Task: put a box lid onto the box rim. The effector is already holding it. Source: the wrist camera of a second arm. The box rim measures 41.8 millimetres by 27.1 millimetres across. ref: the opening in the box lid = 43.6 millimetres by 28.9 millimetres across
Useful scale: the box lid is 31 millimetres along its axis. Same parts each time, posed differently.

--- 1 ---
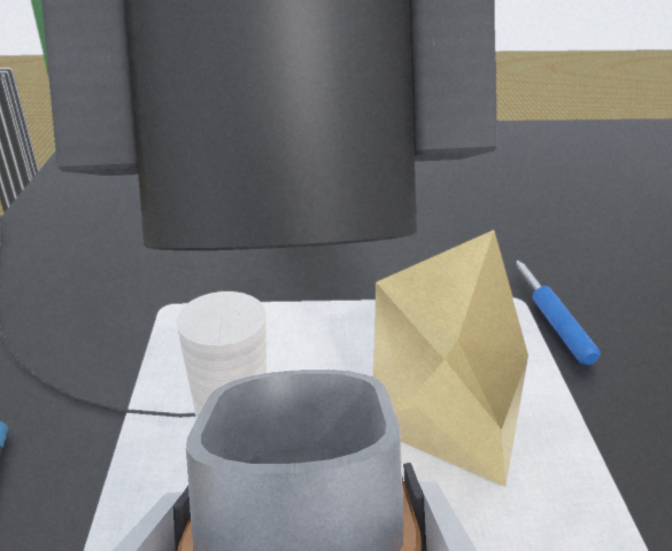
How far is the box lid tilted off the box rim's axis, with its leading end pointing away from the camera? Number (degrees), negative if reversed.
0
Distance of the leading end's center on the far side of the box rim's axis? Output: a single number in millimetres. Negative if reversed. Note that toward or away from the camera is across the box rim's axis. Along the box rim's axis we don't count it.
0.0

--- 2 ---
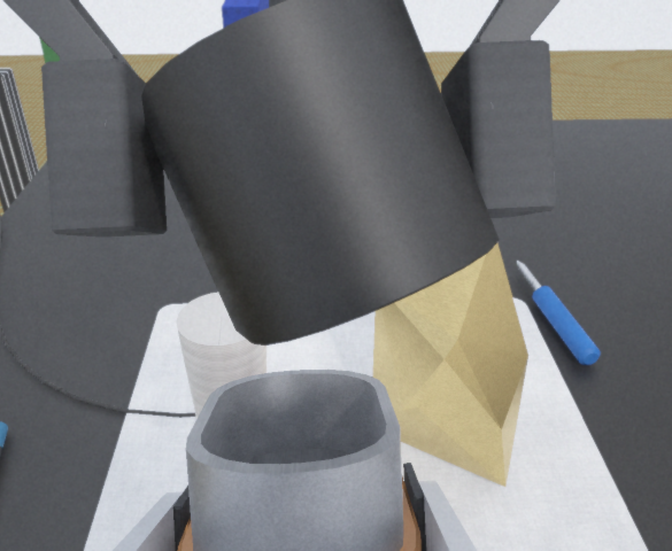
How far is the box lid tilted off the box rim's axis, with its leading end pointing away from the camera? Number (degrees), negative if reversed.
-1
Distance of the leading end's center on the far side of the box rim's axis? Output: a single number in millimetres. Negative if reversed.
-0.3

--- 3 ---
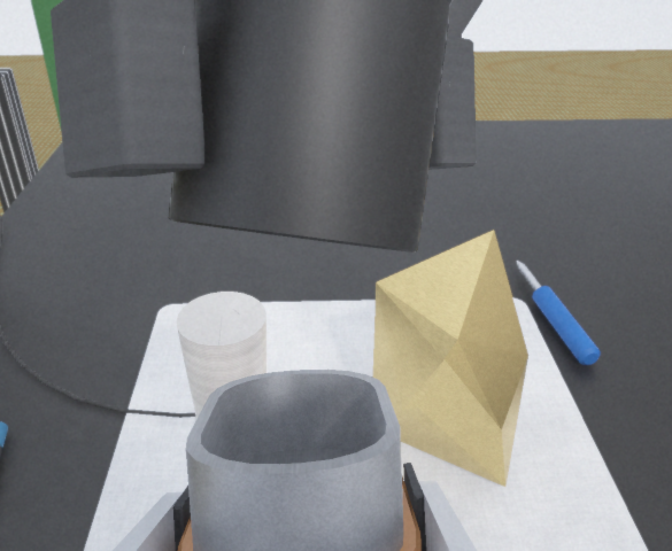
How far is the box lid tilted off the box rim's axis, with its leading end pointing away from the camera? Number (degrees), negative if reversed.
-3
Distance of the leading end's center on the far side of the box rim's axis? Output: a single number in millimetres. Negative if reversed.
7.1

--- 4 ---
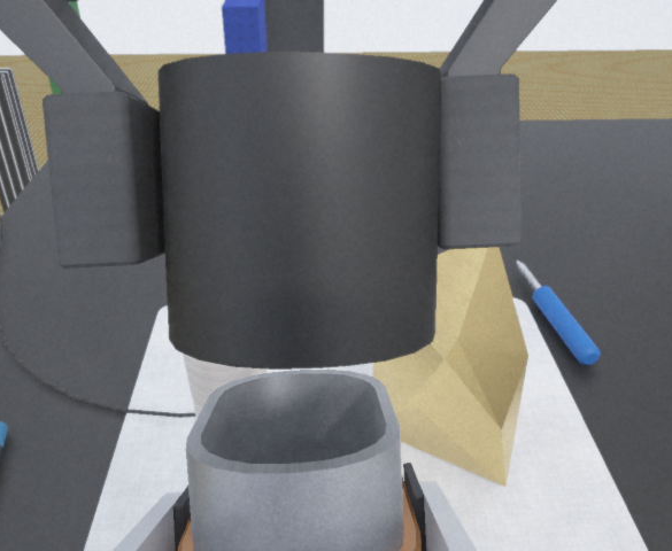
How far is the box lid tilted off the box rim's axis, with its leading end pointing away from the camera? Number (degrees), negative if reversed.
2
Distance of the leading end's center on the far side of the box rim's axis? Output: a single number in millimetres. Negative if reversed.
0.2

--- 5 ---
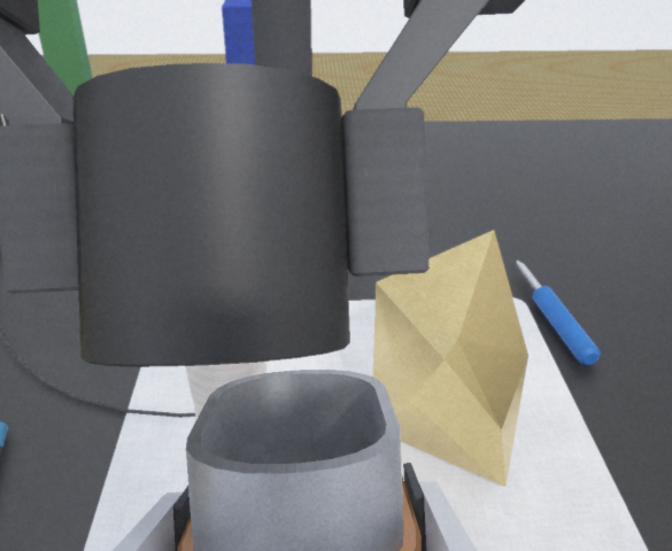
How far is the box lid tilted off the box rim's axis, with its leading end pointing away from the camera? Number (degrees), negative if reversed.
-7
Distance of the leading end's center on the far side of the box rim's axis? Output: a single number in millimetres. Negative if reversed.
1.6

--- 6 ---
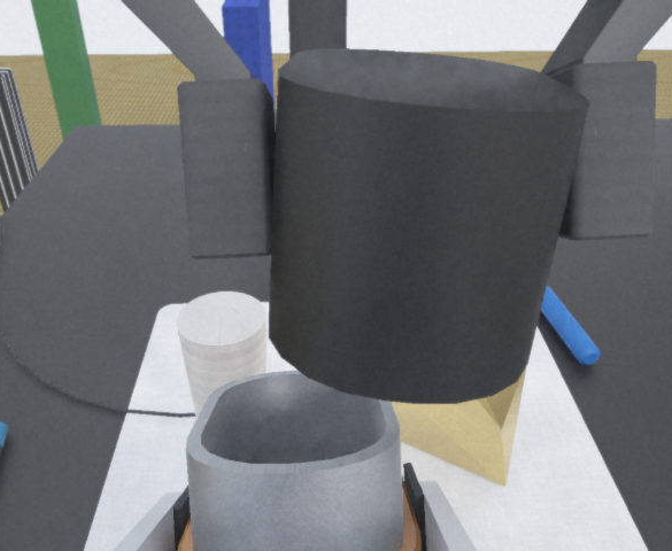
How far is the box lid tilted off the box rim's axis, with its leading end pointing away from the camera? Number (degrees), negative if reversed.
18
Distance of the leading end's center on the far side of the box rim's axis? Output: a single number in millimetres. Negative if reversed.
1.8

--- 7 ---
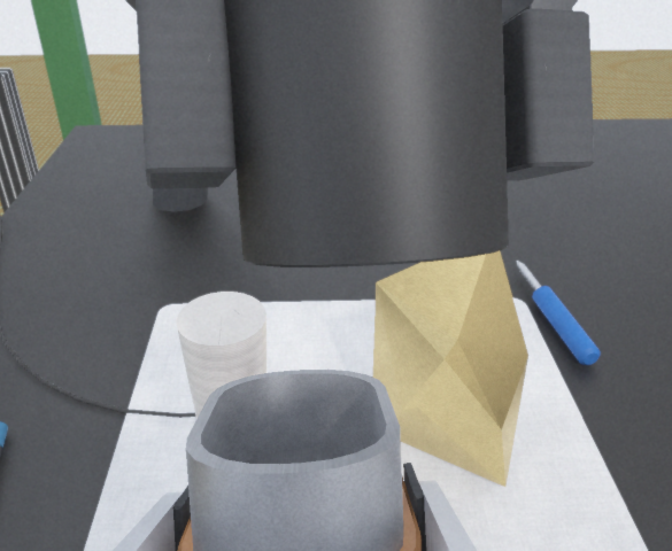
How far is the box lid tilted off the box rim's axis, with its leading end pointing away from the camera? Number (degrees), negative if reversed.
0
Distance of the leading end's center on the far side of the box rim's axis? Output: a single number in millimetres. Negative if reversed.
2.0

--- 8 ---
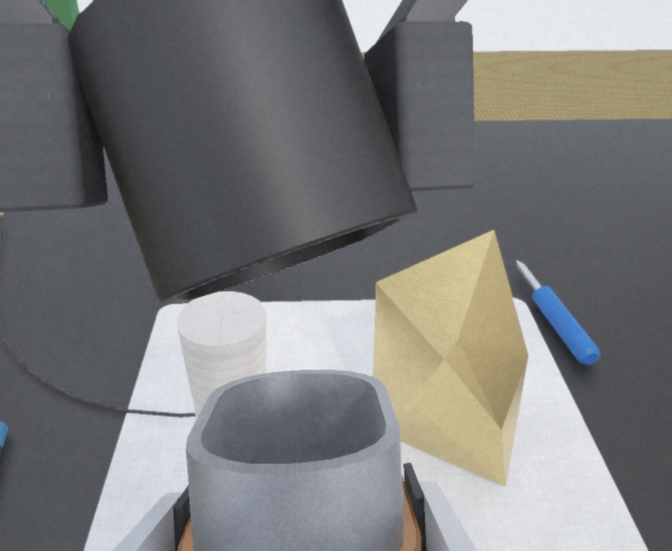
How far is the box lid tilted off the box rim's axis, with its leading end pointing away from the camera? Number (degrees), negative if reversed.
-8
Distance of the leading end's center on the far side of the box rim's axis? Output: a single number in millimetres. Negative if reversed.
-0.8
